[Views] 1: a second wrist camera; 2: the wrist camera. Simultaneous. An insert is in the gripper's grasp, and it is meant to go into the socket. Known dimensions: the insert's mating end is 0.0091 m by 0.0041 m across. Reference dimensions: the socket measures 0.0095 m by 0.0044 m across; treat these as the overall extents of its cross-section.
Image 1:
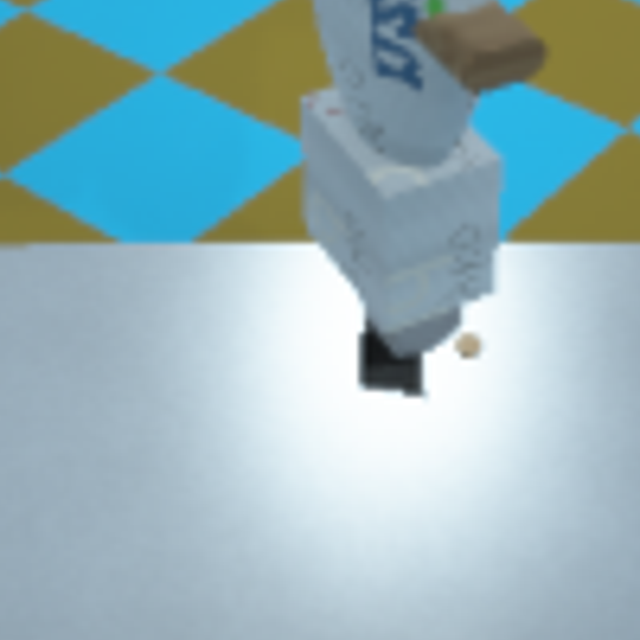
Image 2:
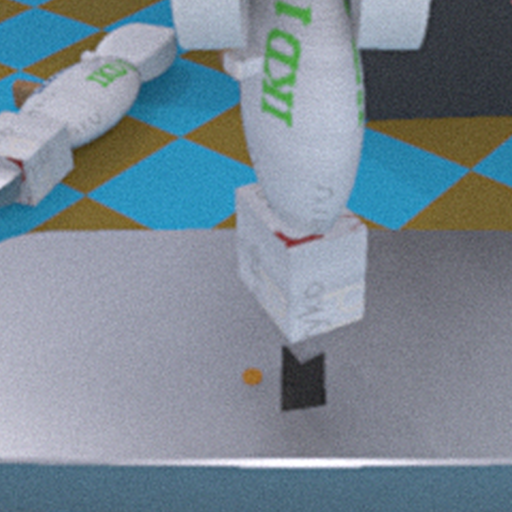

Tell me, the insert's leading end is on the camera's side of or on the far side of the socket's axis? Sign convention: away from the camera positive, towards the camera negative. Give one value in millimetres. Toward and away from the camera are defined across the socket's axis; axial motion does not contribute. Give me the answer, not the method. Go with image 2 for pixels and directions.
1.7
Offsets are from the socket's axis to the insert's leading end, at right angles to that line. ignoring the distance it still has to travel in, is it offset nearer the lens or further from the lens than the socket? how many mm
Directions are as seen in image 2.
further from the lens, 1.7 mm
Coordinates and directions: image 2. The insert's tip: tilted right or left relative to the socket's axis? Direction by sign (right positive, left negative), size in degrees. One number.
0
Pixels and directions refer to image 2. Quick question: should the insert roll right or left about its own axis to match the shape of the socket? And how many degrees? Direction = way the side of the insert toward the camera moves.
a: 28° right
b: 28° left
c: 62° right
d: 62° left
b
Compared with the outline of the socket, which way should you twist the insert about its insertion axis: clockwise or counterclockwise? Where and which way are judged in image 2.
Twist it clockwise.
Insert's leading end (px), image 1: (398, 330)
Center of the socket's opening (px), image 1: (392, 347)
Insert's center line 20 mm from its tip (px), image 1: (398, 68)
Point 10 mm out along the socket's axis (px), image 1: (392, 230)
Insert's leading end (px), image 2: (299, 342)
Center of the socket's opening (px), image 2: (303, 377)
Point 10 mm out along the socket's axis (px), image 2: (303, 300)
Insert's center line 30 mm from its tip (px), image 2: (299, 65)
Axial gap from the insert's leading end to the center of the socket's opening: 3.2 mm
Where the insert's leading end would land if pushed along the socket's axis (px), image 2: (299, 366)
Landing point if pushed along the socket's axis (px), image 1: (398, 365)
